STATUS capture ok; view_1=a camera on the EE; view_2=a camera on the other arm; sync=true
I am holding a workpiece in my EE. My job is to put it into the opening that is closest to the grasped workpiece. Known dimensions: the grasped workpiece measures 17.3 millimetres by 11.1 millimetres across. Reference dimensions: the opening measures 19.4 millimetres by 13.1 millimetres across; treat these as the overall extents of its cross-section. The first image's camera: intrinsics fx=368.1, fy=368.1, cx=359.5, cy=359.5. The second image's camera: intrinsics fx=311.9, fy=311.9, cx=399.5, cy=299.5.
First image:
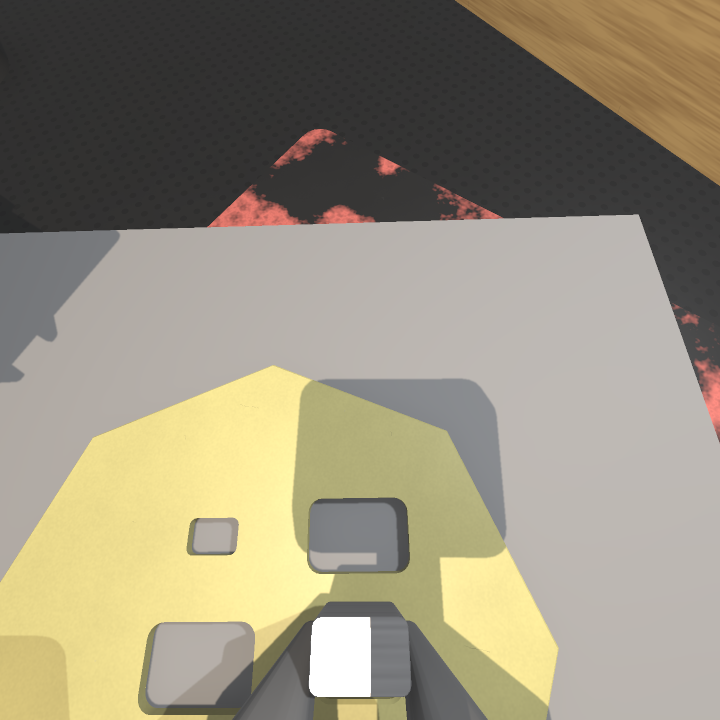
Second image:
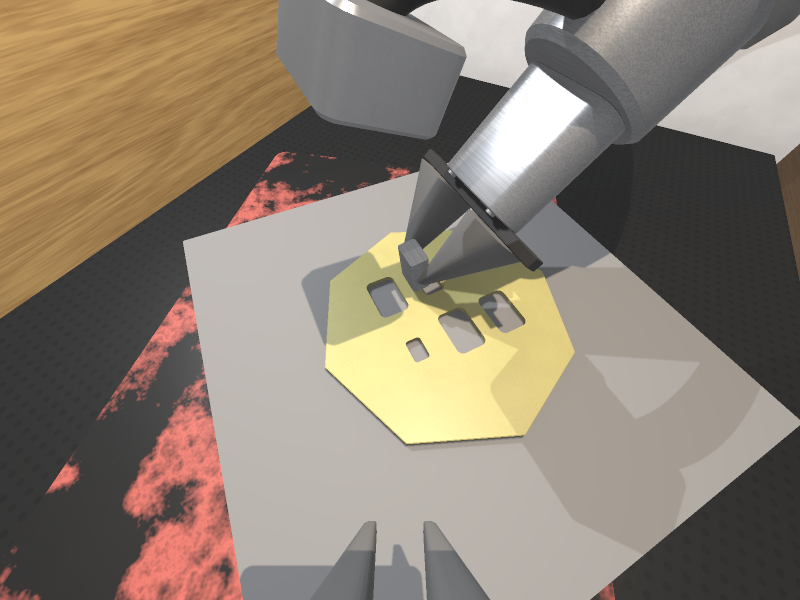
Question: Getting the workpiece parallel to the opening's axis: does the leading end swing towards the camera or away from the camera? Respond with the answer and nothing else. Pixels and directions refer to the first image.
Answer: towards

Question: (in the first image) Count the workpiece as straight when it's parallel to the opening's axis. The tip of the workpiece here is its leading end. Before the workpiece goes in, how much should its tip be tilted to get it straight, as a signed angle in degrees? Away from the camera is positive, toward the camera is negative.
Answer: -7°

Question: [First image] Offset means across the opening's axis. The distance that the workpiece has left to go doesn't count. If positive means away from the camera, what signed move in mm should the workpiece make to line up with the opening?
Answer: +9 mm

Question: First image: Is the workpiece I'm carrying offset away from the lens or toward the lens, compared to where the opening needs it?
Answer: It's offset toward the lens.

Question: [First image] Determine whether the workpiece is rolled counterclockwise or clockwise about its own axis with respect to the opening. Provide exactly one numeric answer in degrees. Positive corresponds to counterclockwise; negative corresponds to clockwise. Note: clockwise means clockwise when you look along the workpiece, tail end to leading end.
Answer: -1
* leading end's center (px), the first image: [360, 629]
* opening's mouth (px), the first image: [359, 666]
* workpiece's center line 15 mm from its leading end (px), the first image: [360, 643]
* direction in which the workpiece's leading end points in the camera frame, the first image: [0.00, 0.47, 0.88]
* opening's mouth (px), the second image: [427, 279]
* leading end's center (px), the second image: [415, 278]
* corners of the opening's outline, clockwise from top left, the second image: [411, 272], [429, 265], [444, 287], [426, 295]
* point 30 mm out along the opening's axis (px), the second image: [432, 247]
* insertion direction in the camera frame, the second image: [-0.02, 0.55, 0.84]
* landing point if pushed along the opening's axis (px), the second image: [415, 284]
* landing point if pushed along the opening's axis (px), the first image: [360, 621]

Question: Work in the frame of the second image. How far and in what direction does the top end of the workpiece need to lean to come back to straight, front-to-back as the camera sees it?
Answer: 3° away from the camera

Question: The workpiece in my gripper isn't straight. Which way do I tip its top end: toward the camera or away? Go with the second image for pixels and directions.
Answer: Away from the camera.
